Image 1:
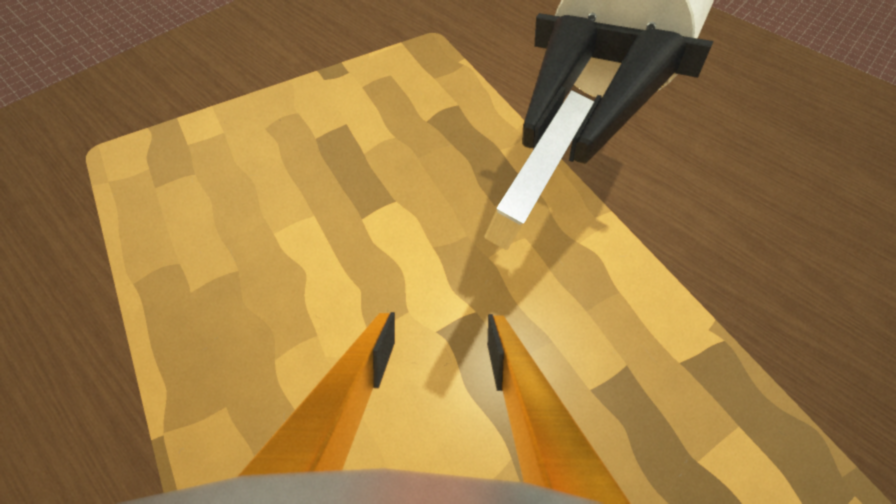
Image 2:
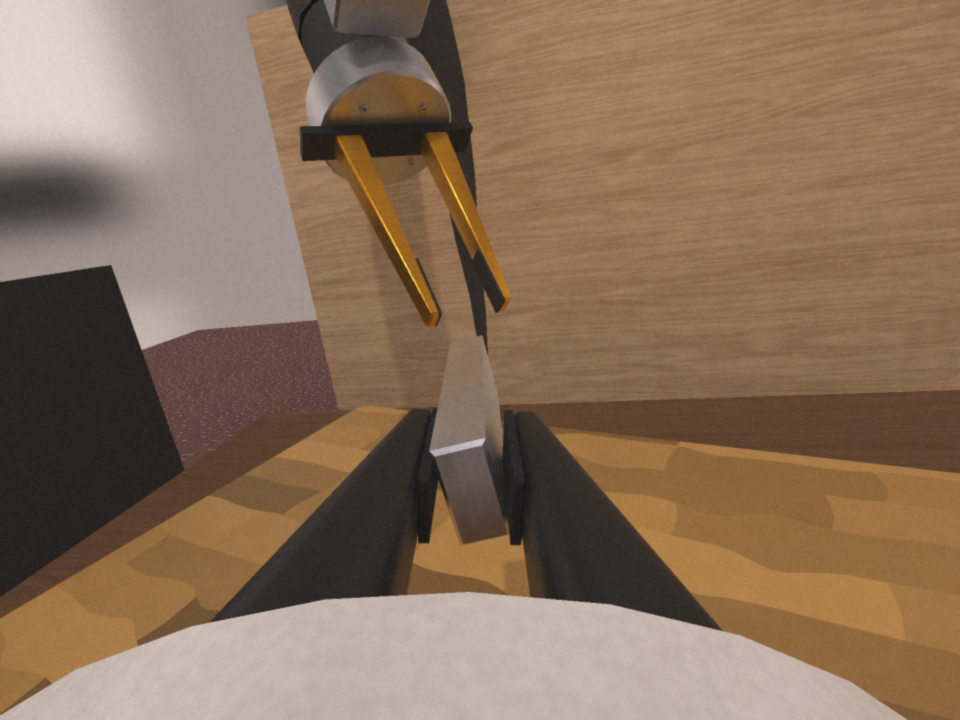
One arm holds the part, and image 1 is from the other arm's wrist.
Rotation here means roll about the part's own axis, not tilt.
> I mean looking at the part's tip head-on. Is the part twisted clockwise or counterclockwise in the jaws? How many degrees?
clockwise, 16 degrees
